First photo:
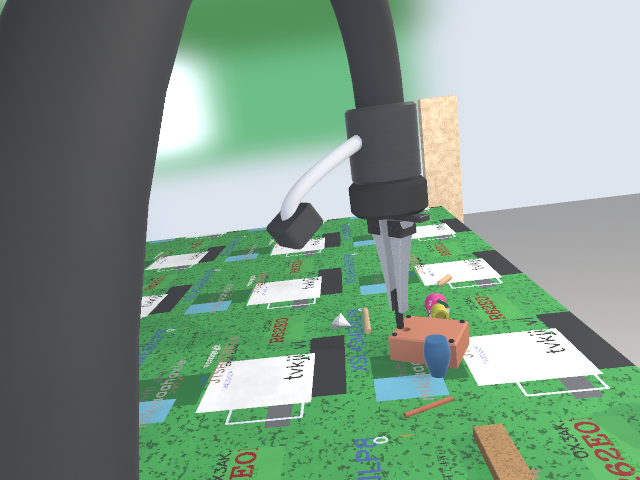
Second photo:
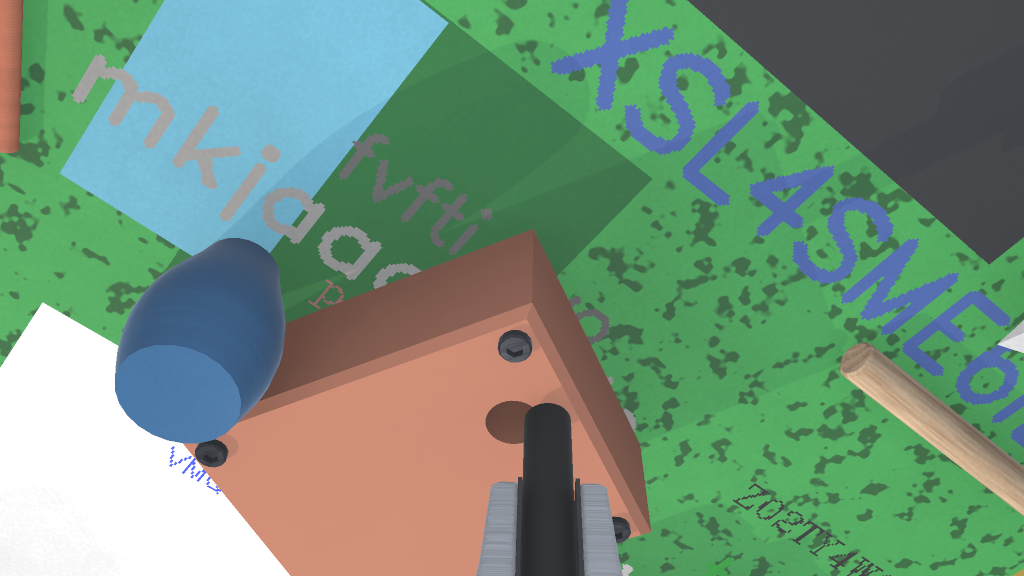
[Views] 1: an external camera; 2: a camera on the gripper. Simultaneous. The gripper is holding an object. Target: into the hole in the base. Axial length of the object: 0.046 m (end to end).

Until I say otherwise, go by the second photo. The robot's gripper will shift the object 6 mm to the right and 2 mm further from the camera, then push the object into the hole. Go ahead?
No. That move goes the wrong way. Move the object 6 mm to the left and 2 mm further from the camera. Then slide it straight in.
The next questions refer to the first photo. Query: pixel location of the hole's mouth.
(405, 329)
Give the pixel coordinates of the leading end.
(400, 328)
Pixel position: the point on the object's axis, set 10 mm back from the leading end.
(399, 319)
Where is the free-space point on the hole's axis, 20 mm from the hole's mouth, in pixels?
(404, 312)
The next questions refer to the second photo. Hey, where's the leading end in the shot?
(547, 416)
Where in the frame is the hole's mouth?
(513, 422)
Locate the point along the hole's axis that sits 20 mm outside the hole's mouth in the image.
(510, 503)
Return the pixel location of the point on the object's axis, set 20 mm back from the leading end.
(548, 497)
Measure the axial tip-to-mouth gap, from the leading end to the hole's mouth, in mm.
1 mm
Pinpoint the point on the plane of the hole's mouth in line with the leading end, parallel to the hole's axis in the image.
(547, 414)
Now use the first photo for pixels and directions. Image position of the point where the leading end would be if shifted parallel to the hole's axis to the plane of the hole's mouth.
(400, 328)
